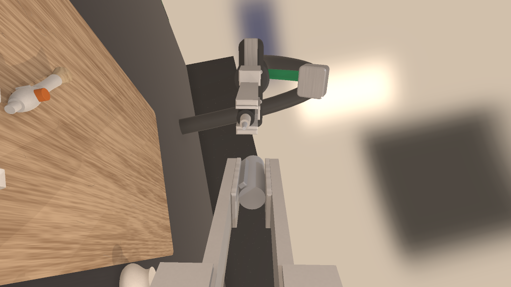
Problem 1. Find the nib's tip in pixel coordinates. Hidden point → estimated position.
(244, 128)
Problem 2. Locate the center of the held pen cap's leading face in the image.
(253, 165)
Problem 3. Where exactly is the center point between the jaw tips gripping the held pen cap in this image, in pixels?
(252, 172)
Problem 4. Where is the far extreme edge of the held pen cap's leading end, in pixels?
(252, 174)
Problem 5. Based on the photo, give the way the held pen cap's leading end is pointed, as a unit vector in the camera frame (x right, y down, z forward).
[0.01, -0.39, 0.92]
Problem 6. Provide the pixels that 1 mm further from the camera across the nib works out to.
1.4
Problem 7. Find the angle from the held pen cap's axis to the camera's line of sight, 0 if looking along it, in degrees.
26°
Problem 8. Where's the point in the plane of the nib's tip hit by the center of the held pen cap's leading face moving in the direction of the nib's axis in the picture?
(254, 136)
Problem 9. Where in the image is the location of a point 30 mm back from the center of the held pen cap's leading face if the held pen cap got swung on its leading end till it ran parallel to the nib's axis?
(252, 194)
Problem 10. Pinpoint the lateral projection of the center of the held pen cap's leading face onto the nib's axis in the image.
(240, 155)
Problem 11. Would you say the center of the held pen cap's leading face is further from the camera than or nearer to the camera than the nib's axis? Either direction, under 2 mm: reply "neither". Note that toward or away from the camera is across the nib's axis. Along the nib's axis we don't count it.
further
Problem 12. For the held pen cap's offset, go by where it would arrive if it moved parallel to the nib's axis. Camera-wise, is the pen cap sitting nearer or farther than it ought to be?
farther
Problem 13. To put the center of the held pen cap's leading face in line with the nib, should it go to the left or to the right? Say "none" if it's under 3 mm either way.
left
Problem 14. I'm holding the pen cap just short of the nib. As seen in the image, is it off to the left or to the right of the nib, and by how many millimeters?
To the right, 7.6 mm
